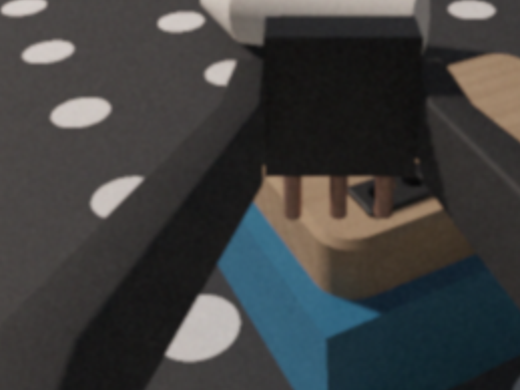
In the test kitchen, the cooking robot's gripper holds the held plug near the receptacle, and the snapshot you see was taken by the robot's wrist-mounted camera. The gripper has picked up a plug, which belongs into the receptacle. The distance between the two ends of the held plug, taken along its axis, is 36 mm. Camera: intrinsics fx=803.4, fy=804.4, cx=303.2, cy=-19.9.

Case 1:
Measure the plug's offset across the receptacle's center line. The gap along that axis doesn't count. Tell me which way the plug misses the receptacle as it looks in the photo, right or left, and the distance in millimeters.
Left, 14.2 millimeters
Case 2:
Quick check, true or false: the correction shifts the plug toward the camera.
False
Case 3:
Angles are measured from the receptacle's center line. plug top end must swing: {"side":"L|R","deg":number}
{"side":"L","deg":2}
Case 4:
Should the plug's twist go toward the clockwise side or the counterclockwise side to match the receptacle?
counterclockwise
